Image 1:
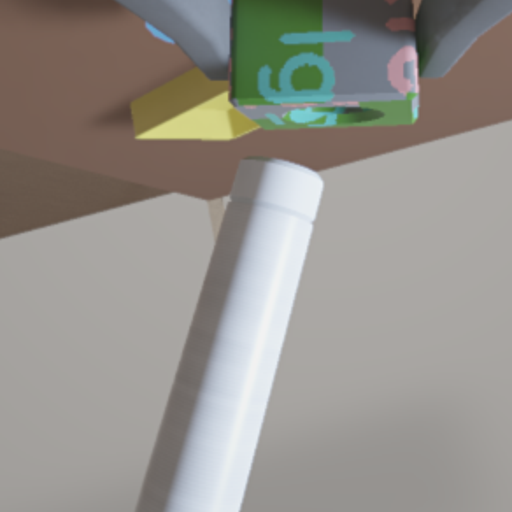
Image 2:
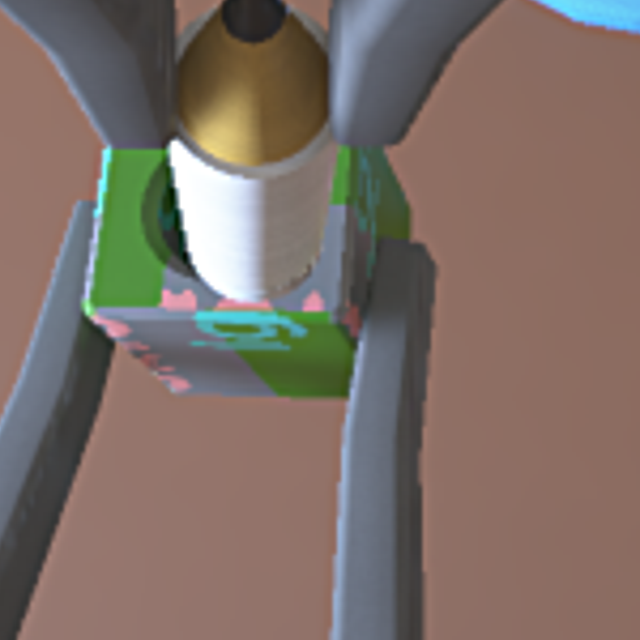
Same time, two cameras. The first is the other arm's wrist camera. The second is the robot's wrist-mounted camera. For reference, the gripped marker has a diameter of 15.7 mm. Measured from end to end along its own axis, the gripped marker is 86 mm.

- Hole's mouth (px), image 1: (333, 115)
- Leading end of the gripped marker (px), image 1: (282, 167)
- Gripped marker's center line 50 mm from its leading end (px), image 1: (197, 472)
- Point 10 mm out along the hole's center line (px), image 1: (334, 167)
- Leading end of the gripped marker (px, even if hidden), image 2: (256, 237)
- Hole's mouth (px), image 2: (217, 204)
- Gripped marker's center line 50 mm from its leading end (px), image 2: (254, 123)
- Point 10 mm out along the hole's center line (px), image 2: (195, 175)
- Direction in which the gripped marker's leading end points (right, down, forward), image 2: [-0.02, 0.32, 0.95]
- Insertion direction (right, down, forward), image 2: [0.23, 0.44, 0.87]
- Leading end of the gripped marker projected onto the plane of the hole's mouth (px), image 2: (277, 266)
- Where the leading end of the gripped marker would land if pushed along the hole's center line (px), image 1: (282, 110)

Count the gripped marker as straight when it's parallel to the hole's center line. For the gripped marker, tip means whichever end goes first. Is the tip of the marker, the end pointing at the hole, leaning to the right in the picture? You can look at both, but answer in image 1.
Yes

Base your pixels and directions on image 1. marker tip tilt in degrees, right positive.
15.5

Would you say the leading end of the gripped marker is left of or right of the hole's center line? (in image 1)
Left

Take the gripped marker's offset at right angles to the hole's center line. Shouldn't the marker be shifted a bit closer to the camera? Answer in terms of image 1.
No

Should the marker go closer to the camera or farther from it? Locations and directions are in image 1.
Farther

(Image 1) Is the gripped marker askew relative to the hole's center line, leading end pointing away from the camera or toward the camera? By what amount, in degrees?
Away, 5.0°

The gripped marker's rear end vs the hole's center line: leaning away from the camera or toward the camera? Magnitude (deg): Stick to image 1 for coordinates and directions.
Toward, 5.0°

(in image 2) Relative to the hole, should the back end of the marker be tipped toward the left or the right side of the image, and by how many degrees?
Toward the left side, 14.0 degrees

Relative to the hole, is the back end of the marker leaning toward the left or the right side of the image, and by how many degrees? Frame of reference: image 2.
Toward the right side, 14.0 degrees
